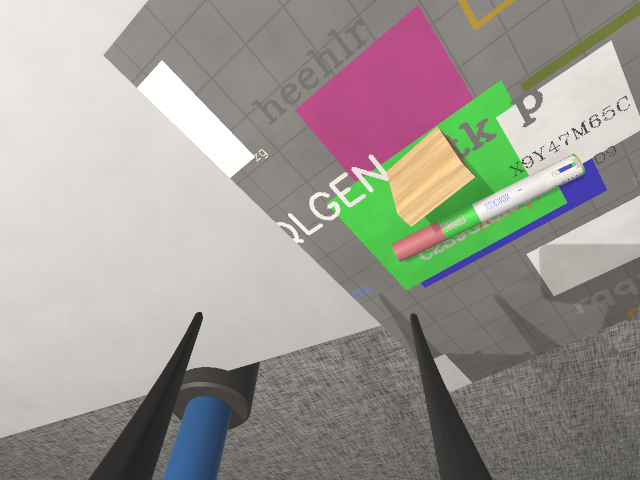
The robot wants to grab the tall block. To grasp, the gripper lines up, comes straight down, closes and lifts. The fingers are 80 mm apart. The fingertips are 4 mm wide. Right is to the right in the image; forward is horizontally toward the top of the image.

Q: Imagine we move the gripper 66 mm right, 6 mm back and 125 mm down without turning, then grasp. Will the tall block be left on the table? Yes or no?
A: No

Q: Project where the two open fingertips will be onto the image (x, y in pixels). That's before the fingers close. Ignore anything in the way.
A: (356, 185) and (480, 184)
